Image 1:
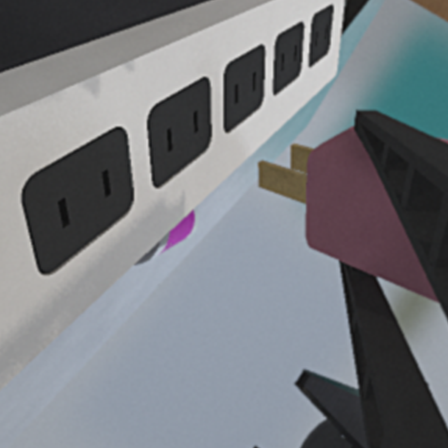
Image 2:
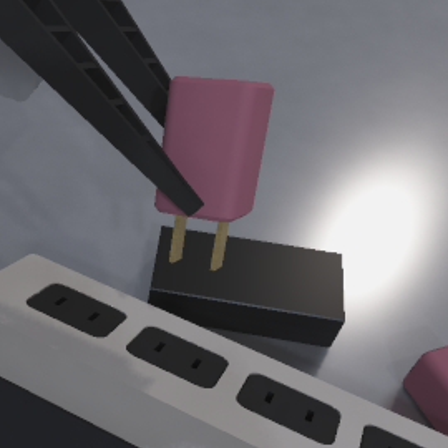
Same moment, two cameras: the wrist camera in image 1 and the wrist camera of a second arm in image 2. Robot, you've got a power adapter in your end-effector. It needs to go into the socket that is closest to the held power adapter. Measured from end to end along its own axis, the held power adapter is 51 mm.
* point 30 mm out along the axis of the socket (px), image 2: (210, 271)

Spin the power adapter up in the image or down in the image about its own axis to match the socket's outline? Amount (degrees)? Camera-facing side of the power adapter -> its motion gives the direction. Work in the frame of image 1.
down, 4 degrees
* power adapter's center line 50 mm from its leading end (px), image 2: (223, 82)
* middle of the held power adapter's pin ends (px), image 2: (195, 265)
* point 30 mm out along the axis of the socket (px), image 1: (284, 156)
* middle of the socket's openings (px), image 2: (177, 355)

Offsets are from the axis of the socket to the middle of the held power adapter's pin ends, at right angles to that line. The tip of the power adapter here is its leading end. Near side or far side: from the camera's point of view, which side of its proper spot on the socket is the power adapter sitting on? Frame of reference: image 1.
Near side

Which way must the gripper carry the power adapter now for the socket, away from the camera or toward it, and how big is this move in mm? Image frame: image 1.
Away from the camera, 4.5 mm.
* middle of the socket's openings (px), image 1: (183, 130)
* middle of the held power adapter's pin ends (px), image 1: (275, 164)

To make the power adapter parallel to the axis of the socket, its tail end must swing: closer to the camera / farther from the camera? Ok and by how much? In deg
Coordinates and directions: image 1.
farther, 13 degrees

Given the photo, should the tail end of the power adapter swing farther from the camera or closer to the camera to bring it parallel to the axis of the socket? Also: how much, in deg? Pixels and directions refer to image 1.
farther, 13 degrees

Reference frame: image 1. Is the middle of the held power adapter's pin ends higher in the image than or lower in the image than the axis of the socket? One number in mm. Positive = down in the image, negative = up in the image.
+2.2
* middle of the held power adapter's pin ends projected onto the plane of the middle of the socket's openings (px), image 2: (164, 348)
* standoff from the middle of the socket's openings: 29.9 mm
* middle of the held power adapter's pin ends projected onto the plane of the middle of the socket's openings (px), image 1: (172, 136)
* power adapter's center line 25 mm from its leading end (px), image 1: (373, 194)

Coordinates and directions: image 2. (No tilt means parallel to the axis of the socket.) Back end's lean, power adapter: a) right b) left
b

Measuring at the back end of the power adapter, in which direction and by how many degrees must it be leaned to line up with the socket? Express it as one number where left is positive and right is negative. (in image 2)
-11°
